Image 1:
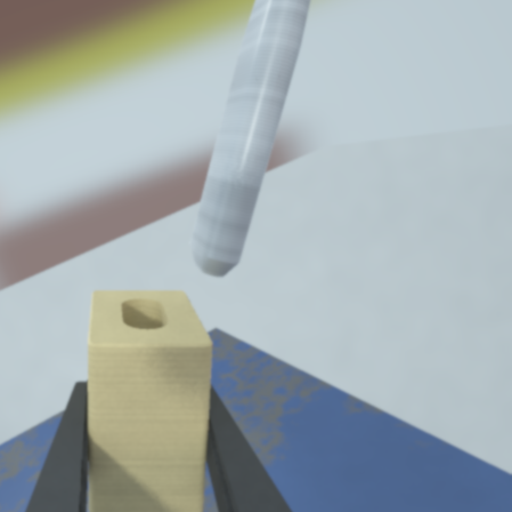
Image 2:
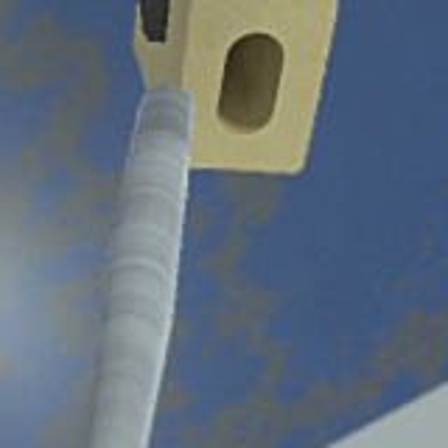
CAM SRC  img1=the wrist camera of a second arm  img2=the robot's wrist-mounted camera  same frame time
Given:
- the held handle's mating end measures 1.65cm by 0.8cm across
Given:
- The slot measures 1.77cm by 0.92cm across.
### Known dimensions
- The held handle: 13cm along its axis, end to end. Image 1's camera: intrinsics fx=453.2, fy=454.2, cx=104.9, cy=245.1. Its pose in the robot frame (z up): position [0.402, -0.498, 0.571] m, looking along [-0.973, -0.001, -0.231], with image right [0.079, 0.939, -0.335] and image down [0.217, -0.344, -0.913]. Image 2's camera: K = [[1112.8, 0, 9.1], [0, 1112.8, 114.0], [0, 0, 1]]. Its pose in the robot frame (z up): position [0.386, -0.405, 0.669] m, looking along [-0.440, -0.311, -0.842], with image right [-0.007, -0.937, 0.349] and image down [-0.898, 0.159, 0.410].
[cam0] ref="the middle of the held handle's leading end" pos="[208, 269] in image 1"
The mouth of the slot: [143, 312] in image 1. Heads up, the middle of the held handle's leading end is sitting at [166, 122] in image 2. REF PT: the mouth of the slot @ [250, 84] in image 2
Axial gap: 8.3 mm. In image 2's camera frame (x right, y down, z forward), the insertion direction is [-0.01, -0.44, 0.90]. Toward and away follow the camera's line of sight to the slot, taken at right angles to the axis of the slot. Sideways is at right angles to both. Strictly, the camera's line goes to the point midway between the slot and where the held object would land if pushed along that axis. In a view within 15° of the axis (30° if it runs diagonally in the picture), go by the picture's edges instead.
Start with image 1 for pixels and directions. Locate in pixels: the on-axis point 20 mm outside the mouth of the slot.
[145, 217]
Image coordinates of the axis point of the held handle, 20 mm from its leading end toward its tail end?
[233, 176]
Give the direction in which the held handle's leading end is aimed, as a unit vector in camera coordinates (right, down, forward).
[-0.21, 0.96, 0.21]
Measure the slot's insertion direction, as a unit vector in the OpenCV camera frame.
[0.00, 0.98, 0.22]
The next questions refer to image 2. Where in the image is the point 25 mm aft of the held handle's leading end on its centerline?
[153, 204]
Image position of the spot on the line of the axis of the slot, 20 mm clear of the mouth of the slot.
[279, 143]
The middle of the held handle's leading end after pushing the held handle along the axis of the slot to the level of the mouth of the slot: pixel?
[159, 99]
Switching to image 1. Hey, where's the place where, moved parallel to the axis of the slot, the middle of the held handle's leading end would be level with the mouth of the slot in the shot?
[206, 306]
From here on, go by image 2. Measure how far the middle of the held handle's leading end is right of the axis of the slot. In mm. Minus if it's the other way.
-13.9
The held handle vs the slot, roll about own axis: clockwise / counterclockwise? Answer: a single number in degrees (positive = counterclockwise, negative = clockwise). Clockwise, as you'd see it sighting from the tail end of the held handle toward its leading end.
+3
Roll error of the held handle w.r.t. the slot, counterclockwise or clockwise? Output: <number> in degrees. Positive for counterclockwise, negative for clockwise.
+3
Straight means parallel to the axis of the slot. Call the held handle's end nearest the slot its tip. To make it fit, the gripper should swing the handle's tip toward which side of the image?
Left
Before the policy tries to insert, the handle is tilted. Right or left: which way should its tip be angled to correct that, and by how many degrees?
Left, 11 degrees
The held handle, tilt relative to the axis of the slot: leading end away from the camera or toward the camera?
Away
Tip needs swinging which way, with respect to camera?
Toward the camera.
